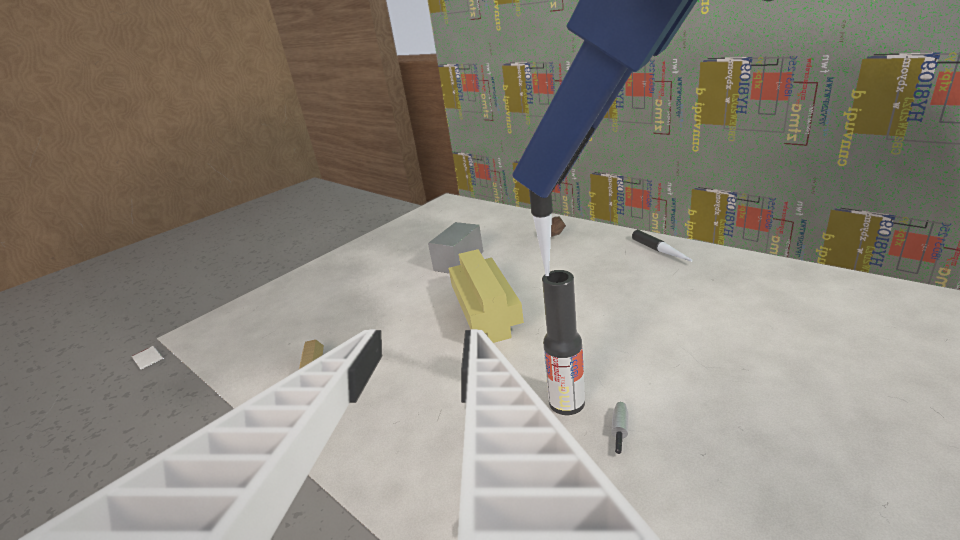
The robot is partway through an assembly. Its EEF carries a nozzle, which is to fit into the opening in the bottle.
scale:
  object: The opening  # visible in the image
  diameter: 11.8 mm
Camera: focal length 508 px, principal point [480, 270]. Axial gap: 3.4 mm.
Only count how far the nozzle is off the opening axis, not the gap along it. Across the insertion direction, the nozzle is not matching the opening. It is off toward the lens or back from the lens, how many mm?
Toward the lens, 3 mm.

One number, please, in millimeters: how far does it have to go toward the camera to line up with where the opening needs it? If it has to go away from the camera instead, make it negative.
-3 mm

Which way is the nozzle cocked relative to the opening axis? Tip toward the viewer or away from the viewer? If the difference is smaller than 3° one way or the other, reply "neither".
neither

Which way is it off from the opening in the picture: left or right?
Left

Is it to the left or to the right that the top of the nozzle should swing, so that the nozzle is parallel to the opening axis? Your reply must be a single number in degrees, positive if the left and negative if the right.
0
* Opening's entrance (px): [557, 277]
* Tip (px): [547, 275]
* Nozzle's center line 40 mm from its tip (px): [541, 206]
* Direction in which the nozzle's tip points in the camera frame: [0.14, 0.87, 0.48]
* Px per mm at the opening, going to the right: 1.8
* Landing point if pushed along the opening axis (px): [547, 280]
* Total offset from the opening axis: 6 mm
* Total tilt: 0°
